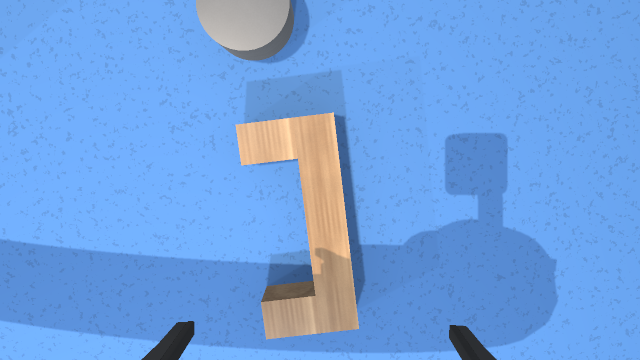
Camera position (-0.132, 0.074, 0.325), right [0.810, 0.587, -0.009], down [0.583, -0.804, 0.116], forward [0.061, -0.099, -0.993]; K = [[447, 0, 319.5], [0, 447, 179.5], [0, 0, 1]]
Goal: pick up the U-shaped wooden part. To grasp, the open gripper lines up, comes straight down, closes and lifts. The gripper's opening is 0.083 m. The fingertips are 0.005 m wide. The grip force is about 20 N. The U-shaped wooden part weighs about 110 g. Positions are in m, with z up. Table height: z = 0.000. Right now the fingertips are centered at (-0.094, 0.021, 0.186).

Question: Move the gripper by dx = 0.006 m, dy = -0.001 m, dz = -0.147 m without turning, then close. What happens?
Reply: The fingers miss it, and close on air.

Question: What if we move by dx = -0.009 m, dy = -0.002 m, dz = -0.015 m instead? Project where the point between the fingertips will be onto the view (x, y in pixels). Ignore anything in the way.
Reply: (298, 302)

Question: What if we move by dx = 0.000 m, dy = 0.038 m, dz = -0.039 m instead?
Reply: (377, 213)

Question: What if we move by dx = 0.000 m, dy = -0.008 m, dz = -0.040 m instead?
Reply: (311, 301)
